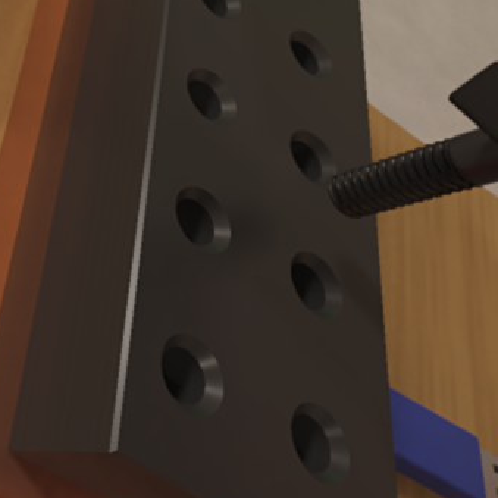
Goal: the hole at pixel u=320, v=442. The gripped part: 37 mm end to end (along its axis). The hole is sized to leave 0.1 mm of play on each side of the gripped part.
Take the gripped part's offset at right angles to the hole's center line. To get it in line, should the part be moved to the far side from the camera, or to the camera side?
To the camera side, 15.3 mm.

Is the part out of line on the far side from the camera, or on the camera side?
On the far side from the camera, 15.3 mm.

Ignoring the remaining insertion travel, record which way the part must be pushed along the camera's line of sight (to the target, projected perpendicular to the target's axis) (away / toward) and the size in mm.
Toward, 15.3 mm

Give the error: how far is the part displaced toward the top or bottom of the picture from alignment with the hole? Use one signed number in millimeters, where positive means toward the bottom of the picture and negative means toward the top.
-35.4 mm

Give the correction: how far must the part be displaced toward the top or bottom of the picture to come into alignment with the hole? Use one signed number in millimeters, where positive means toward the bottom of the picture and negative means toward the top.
+35.4 mm

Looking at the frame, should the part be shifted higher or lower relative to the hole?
Lower
